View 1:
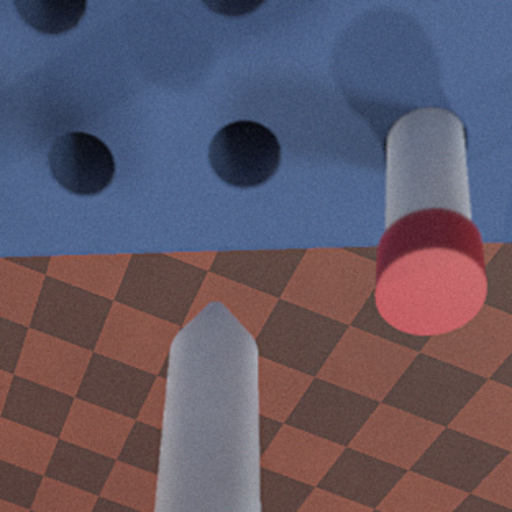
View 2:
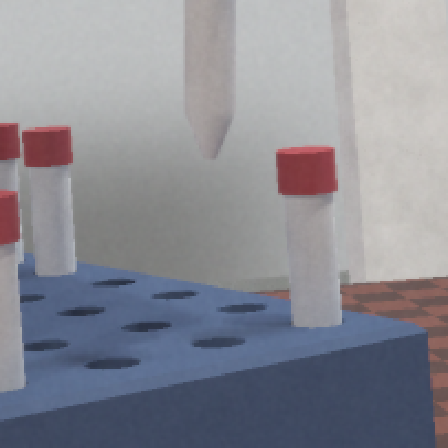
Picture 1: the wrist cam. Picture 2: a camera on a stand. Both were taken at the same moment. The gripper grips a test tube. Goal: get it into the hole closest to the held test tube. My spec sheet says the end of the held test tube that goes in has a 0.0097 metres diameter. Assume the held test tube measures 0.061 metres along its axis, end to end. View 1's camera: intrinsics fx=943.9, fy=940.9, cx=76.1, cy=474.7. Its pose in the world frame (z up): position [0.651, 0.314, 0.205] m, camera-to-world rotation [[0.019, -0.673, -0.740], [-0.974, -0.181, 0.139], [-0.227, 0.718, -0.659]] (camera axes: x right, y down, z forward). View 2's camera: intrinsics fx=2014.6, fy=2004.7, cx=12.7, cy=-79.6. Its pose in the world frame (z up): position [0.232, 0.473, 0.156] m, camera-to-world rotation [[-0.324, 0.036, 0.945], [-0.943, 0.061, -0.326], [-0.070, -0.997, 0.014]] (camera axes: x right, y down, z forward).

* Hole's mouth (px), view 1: (244, 155)
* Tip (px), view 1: (215, 310)
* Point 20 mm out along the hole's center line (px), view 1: (226, 232)
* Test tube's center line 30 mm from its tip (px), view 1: (208, 488)
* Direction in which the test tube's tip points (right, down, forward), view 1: [0.13, -0.70, 0.71]
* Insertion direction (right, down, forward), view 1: [0.23, -0.72, 0.66]
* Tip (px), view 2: (210, 158)
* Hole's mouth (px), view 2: (217, 341)
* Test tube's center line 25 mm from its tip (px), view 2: (210, 27)
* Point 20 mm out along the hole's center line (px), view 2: (210, 236)
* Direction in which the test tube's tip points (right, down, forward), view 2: [-0.01, 1.00, -0.09]
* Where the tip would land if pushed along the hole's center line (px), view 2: (223, 342)
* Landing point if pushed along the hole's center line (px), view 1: (247, 163)
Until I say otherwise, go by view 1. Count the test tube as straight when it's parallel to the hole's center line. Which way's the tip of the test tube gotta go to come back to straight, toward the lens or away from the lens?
Toward
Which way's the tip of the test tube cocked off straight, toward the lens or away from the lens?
Away
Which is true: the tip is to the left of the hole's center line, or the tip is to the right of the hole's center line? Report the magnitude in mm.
Right, 1 mm
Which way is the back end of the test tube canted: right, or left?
It's canted right.
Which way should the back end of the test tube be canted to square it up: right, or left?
It should be canted left.
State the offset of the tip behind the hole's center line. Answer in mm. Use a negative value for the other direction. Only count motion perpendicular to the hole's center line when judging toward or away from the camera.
+1
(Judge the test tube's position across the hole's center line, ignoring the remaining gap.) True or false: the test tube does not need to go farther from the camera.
True
